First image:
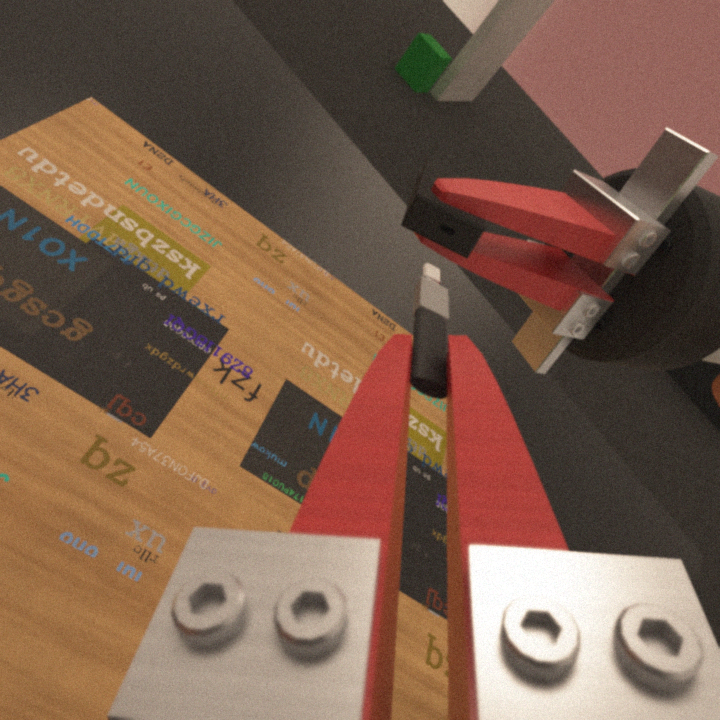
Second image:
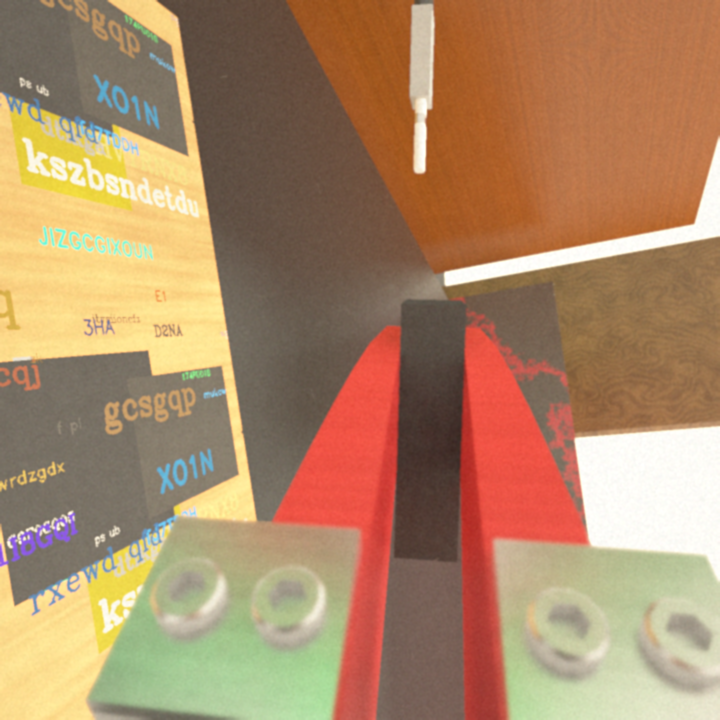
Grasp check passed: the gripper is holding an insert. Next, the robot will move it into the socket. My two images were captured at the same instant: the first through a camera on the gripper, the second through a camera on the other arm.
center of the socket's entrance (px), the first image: (446, 230)
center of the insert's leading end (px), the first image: (431, 268)
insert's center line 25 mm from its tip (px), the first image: (430, 315)
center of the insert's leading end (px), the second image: (419, 170)
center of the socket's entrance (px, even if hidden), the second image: (433, 301)
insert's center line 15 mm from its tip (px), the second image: (421, 82)
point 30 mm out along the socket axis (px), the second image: (438, 128)
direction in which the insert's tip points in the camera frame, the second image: [-0.02, 0.99, 0.12]
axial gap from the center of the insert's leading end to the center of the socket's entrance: 23 mm
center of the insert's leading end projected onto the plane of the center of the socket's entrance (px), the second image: (415, 301)
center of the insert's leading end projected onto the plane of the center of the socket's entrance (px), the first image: (436, 237)

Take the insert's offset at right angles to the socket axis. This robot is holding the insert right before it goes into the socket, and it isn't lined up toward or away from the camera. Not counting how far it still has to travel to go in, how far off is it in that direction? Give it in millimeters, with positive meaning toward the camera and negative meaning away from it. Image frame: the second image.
-2 mm

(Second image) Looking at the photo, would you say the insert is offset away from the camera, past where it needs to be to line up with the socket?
Yes

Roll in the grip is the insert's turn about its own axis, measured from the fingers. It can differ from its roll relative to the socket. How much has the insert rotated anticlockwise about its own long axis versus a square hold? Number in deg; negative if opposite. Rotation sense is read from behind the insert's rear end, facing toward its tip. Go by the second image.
-29

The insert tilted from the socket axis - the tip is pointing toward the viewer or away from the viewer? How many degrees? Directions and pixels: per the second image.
away, 3°
